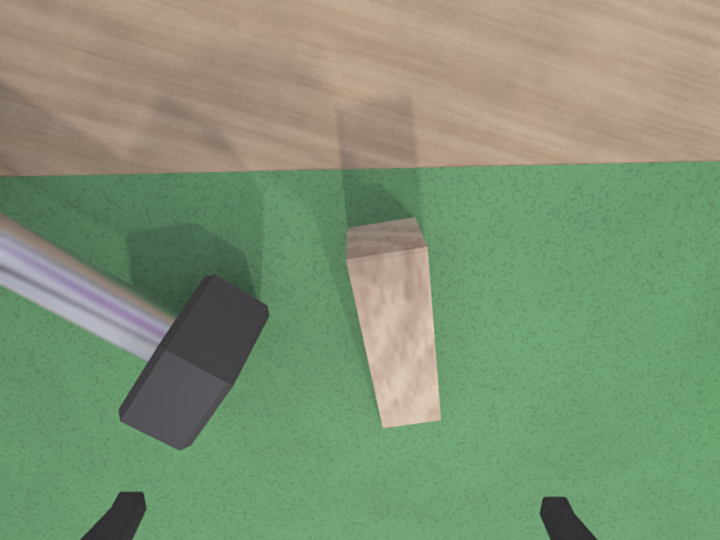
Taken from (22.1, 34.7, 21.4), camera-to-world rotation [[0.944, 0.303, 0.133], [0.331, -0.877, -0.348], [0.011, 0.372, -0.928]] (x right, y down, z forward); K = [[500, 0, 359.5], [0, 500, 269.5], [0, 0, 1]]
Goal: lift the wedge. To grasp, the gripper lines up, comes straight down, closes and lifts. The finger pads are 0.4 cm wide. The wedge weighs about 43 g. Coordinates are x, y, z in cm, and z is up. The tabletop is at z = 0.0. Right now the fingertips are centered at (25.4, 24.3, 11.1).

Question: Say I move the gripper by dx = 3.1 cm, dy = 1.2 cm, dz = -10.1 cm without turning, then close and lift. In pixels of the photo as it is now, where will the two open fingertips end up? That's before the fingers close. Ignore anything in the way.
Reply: (304, 322) and (537, 326)

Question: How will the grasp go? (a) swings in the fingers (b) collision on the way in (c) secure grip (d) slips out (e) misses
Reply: c

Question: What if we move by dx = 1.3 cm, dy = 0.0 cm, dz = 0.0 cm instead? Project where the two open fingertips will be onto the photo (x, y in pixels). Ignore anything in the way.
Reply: (193, 511) and (582, 516)

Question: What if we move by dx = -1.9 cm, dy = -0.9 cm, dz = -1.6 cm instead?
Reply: (96, 463) and (452, 468)

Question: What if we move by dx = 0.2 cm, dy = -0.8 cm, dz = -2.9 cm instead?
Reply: (180, 448) and (503, 453)

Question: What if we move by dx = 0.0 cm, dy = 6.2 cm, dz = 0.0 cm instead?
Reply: (195, 305) and (662, 314)
